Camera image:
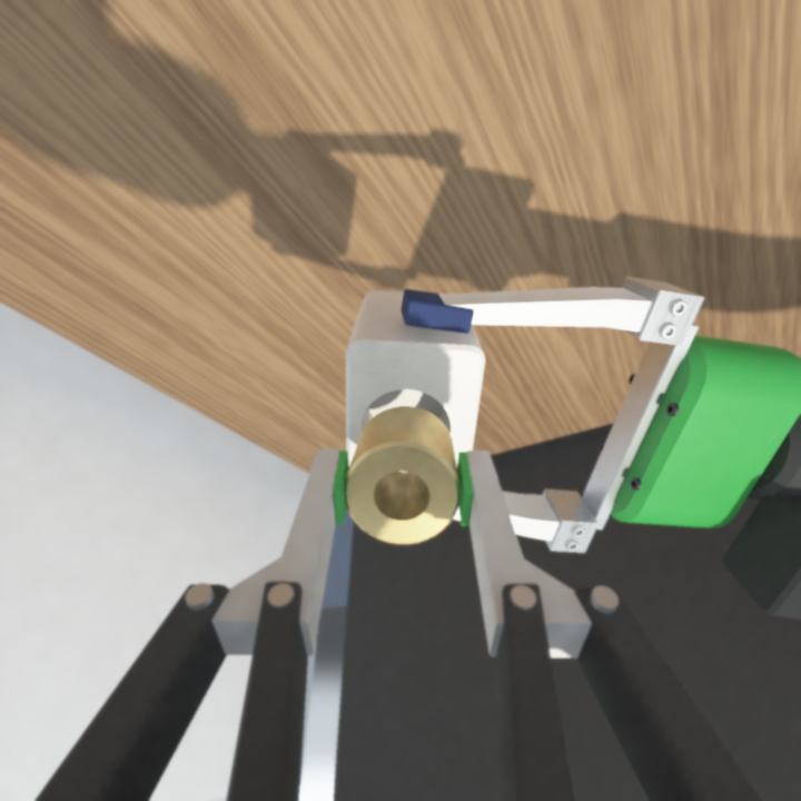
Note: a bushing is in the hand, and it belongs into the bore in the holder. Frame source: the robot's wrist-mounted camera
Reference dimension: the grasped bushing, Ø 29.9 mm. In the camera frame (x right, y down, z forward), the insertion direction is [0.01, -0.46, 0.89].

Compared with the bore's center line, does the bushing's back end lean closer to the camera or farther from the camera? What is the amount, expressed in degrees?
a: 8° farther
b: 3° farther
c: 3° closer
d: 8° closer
d
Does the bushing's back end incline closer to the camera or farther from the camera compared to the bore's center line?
Closer
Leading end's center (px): (405, 451)
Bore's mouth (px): (405, 429)
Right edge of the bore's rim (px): (450, 430)
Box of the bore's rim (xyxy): [361, 389, 450, 466]
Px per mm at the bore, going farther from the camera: 2.6
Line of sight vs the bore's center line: 31°
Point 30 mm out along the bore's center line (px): (405, 486)
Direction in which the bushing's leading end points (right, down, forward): [0.04, -0.32, 0.95]
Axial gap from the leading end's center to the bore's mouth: 0.013 m
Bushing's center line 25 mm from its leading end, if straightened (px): (404, 505)
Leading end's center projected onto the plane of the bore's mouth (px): (405, 429)
